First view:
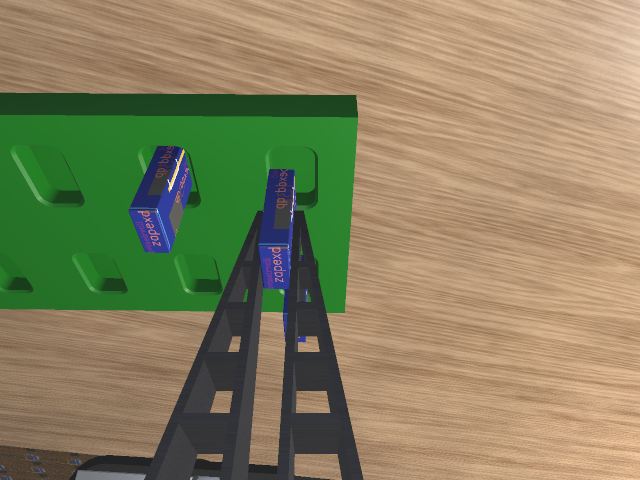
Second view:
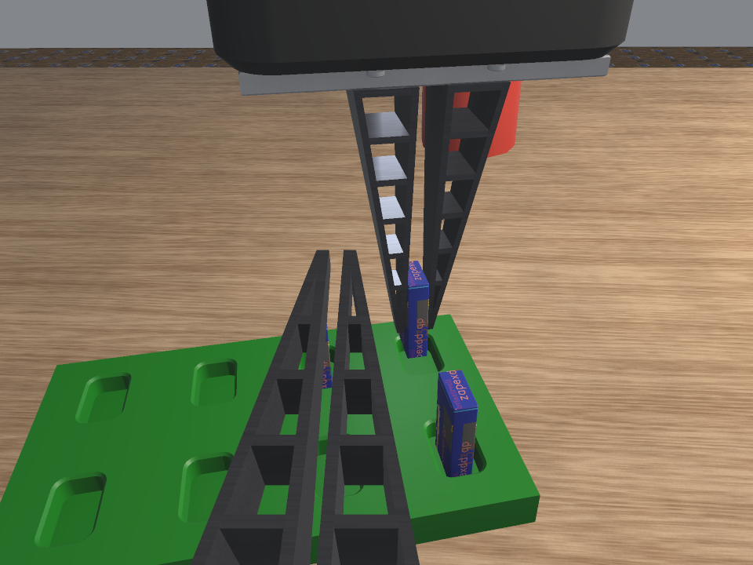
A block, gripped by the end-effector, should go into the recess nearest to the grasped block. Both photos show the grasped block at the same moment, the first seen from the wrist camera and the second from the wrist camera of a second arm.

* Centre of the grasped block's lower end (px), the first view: (283, 190)
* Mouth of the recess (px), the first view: (292, 179)
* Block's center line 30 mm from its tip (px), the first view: (276, 259)
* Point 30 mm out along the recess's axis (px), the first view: (287, 245)
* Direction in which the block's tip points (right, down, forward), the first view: [0.01, -0.71, 0.70]
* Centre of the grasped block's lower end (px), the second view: (412, 344)
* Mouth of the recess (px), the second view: (418, 352)
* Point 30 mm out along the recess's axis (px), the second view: (419, 291)
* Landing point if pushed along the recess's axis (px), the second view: (412, 354)
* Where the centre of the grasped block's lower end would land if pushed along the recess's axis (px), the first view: (284, 180)
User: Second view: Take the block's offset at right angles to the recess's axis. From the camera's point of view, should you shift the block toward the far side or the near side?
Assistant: The far side
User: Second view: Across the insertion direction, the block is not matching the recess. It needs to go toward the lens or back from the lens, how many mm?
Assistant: Back from the lens, 1.0 mm.
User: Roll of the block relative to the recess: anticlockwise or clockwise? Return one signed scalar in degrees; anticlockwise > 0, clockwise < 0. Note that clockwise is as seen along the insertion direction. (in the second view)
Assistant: 0
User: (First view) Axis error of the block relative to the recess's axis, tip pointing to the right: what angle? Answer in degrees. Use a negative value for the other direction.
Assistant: 0
